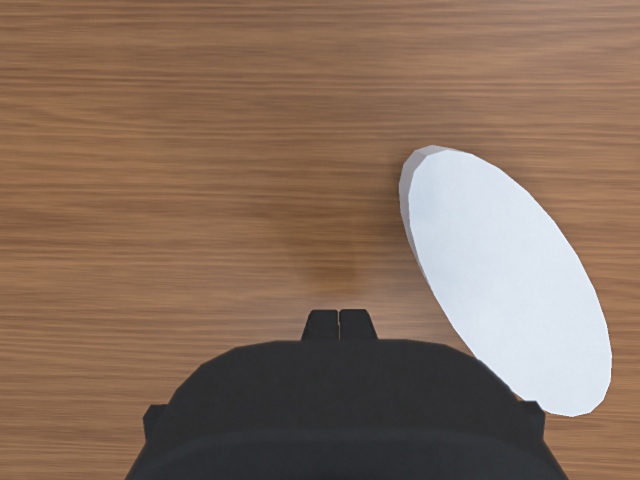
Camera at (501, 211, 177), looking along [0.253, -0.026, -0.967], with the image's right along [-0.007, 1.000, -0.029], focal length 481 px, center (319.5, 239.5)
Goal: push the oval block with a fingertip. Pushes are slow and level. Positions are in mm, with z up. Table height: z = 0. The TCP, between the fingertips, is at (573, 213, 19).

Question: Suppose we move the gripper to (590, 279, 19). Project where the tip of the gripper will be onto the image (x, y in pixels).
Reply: (521, 372)

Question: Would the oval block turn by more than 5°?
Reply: Yes

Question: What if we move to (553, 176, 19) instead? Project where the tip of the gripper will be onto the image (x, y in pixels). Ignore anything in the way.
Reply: (233, 269)
